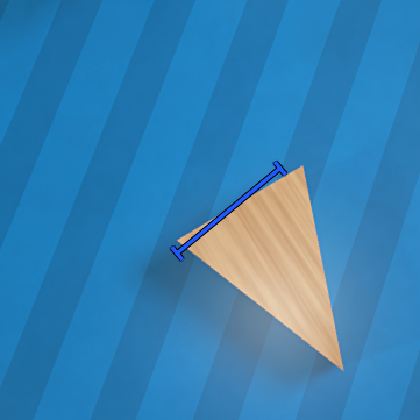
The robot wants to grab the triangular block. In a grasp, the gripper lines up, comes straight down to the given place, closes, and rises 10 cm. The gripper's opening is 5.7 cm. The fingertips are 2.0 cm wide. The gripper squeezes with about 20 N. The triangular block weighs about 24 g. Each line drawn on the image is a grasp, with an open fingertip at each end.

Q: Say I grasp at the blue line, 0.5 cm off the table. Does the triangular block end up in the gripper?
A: No
